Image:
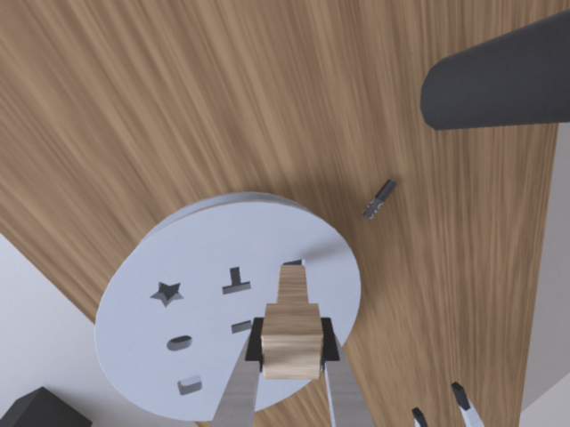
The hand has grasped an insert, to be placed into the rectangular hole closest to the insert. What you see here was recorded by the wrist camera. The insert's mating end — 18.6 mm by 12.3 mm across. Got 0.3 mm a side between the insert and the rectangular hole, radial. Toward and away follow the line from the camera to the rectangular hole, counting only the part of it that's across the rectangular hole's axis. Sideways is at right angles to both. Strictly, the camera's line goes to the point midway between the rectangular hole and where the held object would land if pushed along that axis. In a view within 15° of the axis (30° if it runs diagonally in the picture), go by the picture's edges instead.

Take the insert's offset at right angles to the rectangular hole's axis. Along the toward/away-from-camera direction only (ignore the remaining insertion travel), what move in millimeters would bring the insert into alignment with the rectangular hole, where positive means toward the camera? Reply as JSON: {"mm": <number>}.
{"mm": -6.3}

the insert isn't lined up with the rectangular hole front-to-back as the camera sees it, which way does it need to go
back, away from the camera

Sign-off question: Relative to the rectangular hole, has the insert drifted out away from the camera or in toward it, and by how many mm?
In toward the camera, 6.3 mm

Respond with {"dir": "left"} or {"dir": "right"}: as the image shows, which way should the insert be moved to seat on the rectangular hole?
{"dir": "right"}

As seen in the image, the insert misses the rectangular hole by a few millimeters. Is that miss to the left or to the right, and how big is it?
To the left, 2.6 mm

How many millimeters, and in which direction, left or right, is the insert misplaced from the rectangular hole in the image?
2.6 mm, left

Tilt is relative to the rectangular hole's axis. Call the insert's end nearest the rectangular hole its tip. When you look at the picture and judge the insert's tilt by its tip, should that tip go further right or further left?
The tip should go further left.

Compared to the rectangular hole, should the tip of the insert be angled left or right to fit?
Left.

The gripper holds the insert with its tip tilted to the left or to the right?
The tip is tilted to the right.
